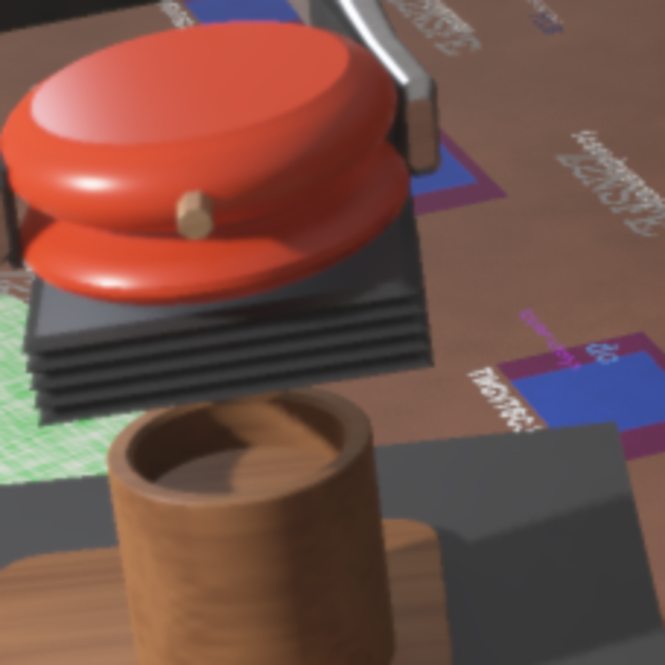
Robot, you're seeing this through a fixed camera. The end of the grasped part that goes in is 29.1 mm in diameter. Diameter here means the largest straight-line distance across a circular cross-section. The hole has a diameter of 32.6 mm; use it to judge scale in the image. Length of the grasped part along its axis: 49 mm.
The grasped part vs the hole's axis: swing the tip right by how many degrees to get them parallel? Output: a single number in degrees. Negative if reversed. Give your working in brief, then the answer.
Tip at (248, 381)
30 mm back along its center line: (213, 200)
If it were straight, that would be at (224, 197)
The difference has a component of 11.2 px left
At about 6.85 px/mm, that's 11.2 / 6.85 = 1.6 mm
Its rear end leans asin(1.6 / 30) = 3° that way, so its tip points right
Answer: -3
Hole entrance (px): (239, 440)
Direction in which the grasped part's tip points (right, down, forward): [0.13, 0.88, 0.46]
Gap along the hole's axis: 9.0 mm
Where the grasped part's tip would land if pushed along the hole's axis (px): (255, 435)
